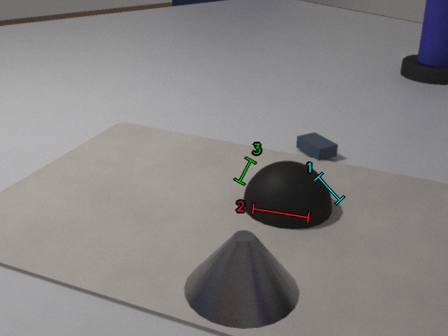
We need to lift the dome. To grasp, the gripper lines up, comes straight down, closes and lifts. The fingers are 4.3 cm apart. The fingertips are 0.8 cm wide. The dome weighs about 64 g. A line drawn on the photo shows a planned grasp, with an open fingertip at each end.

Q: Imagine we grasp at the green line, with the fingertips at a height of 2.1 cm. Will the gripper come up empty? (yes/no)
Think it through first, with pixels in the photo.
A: Open fingertips: (239, 181) and (250, 160)
Way in: clear.
Between the pads: nothing. They close 0.5 cm to the side of it.
Answer: yes
